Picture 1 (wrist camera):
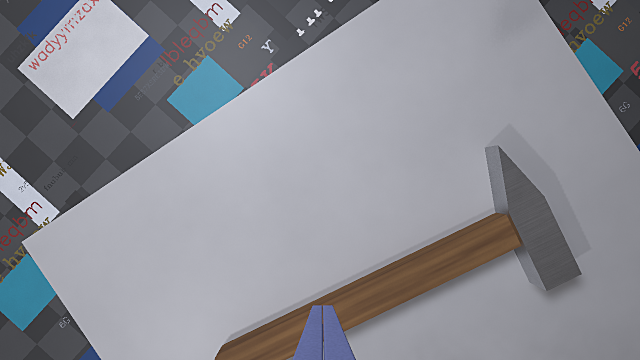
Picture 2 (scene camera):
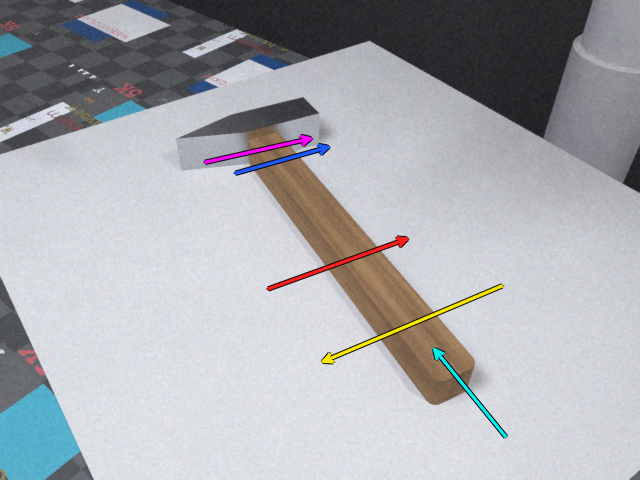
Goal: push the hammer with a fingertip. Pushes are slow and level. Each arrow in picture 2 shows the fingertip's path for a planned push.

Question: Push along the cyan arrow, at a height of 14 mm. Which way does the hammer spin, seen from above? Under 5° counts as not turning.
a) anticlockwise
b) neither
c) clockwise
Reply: b
